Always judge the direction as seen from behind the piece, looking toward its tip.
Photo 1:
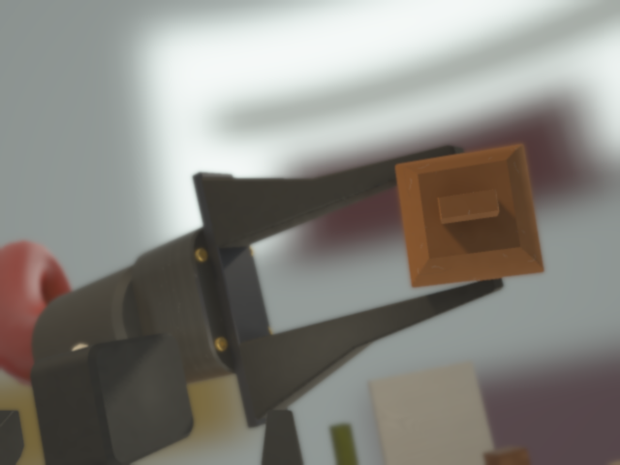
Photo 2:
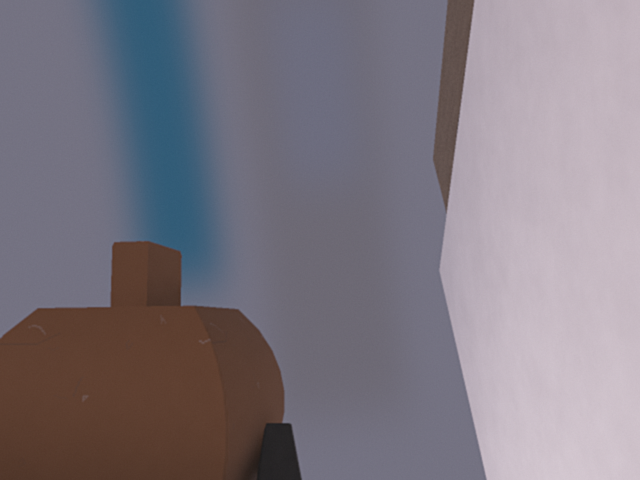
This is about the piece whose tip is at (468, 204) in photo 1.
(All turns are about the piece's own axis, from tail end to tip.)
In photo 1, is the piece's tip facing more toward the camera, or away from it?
Toward

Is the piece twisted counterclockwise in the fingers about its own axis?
Yes
